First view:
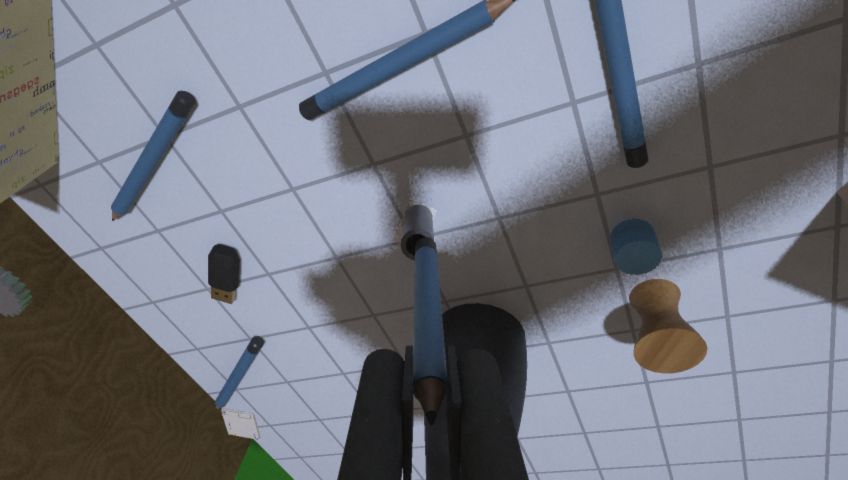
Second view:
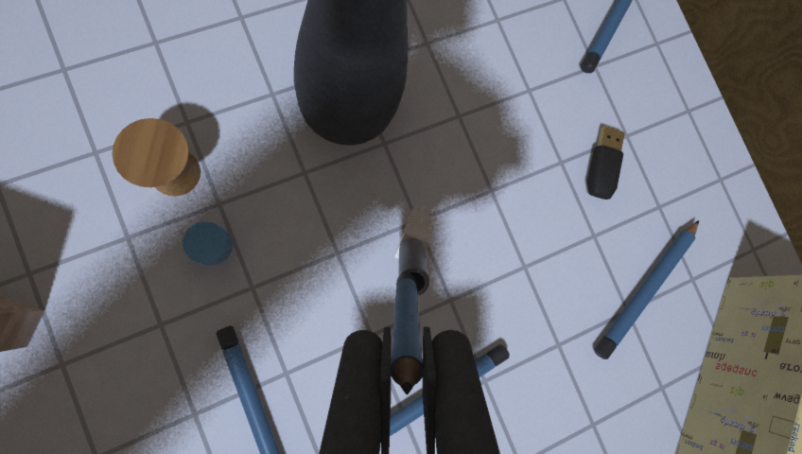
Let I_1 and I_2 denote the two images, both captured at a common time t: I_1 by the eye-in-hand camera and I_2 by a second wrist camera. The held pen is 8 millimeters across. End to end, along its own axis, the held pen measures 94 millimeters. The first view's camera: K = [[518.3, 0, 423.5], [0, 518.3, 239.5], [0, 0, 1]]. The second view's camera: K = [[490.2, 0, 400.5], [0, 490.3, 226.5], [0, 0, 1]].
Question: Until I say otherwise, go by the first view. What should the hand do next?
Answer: Swing the held pen's tail end 6° toward the viewer, pivoting on its leading end. Move the held pen 3 mm to the left. Then slide it straight in.
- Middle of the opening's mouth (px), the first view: (417, 245)
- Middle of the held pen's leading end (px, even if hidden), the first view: (425, 246)
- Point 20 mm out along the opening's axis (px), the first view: (416, 261)
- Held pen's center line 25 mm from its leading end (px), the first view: (426, 276)
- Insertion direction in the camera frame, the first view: [0.00, -0.28, 0.96]
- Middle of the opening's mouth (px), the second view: (414, 282)
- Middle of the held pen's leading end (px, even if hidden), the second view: (406, 281)
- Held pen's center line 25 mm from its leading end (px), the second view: (406, 299)
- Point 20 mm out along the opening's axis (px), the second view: (415, 302)
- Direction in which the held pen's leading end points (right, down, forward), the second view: [0.01, -0.15, 0.99]
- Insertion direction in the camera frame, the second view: [0.00, -0.25, 0.97]
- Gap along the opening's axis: 0 mm
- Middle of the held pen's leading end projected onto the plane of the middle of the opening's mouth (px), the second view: (406, 281)
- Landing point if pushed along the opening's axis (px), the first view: (425, 246)
